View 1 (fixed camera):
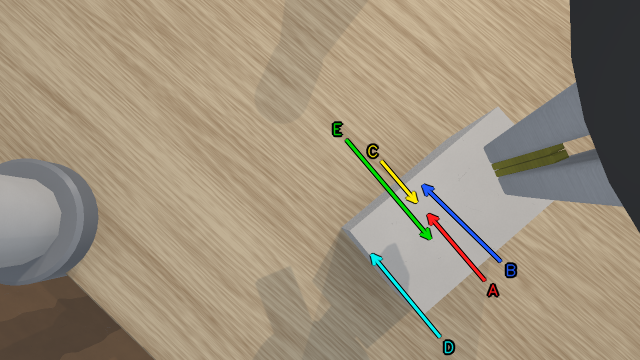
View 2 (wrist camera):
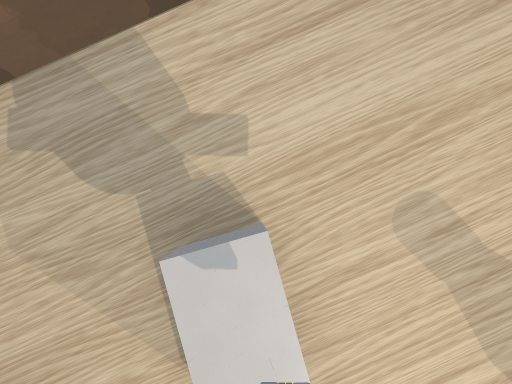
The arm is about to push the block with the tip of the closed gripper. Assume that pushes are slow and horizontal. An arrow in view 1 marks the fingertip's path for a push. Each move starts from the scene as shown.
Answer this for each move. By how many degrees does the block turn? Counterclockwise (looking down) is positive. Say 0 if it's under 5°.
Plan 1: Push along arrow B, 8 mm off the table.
40
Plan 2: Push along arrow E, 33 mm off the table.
39
